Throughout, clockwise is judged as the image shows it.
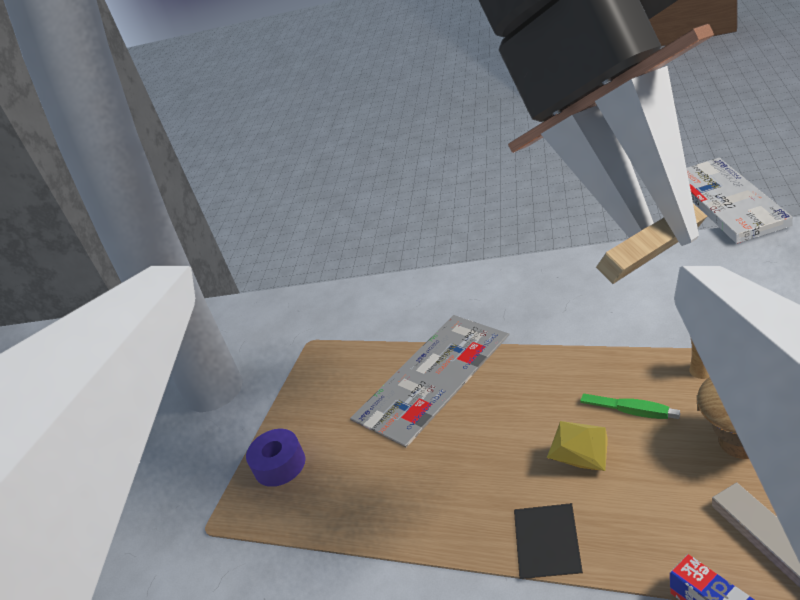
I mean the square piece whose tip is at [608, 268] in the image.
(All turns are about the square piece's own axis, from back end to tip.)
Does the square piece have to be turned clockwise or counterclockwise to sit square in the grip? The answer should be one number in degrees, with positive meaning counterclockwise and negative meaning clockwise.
-26

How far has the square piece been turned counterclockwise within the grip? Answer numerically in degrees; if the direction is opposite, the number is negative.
26
